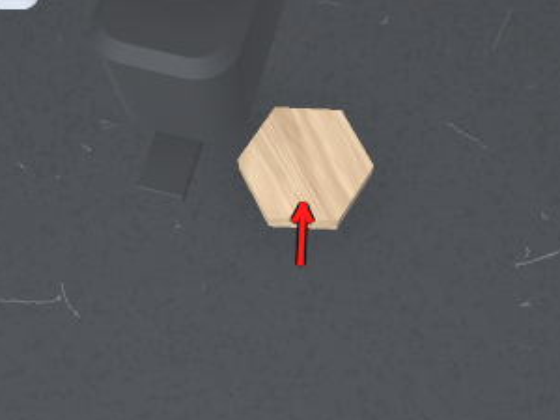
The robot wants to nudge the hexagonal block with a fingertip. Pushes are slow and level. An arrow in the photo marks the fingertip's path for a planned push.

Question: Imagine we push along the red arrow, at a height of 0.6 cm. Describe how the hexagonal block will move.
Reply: It slides along with almost no turn.
